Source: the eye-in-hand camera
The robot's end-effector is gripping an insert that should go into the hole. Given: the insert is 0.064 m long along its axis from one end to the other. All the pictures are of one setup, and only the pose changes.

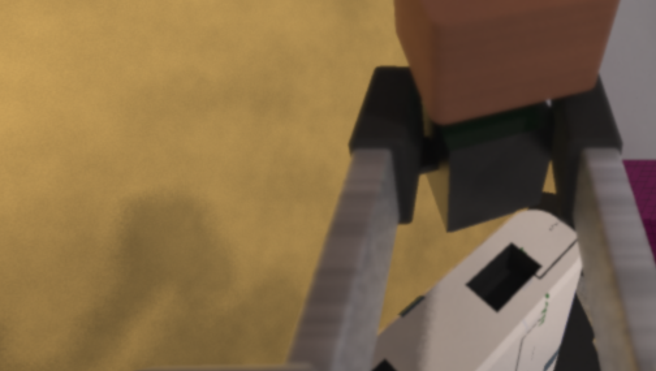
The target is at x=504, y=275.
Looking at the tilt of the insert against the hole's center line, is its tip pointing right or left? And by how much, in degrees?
left, 1.2 deg
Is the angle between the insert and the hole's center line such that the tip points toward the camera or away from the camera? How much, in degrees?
away, 8.5 deg
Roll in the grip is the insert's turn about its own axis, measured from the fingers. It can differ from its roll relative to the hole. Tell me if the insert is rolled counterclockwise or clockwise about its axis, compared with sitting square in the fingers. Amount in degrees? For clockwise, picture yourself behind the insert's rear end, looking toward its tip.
counterclockwise, 20.9 deg

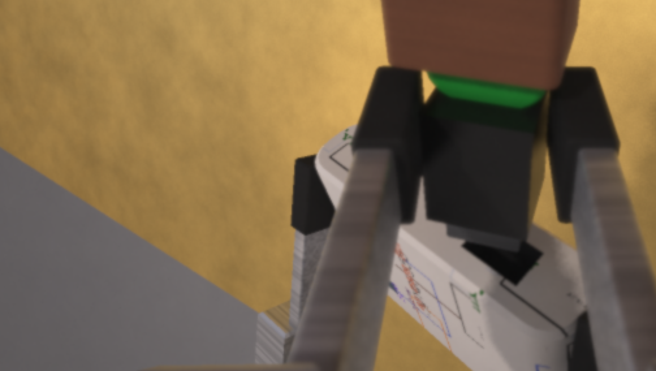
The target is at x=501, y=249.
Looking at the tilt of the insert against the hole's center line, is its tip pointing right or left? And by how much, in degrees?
left, 7.7 deg
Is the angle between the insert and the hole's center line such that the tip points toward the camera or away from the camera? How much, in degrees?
toward, 5.8 deg
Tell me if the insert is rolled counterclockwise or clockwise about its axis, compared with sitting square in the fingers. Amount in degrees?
clockwise, 15.9 deg

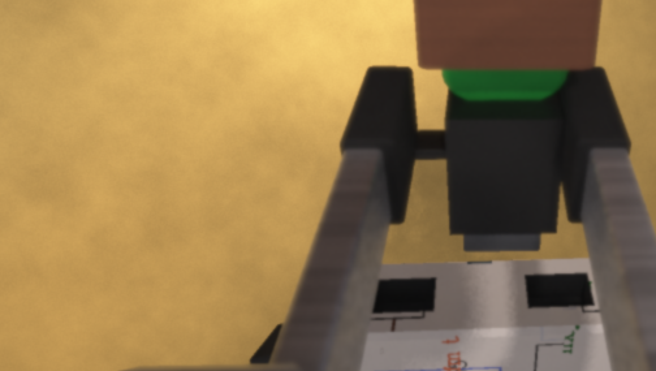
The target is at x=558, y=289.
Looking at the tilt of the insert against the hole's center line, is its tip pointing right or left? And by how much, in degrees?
right, 0.3 deg
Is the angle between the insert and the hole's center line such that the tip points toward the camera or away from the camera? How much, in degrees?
toward, 2.1 deg
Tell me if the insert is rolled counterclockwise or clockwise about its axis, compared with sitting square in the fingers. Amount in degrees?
counterclockwise, 0.4 deg
